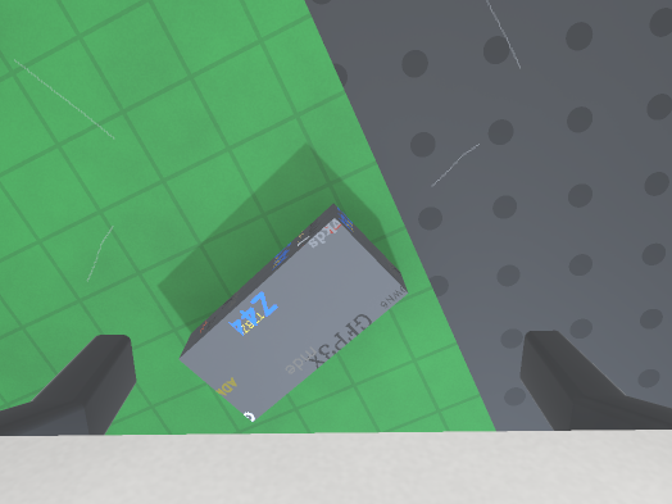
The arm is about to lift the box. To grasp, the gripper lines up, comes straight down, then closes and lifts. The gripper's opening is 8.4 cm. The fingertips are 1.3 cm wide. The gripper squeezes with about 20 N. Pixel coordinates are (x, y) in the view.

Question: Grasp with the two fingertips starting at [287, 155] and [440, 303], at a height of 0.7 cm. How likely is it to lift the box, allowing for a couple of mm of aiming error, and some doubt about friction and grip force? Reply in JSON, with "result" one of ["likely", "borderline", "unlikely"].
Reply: {"result": "borderline"}
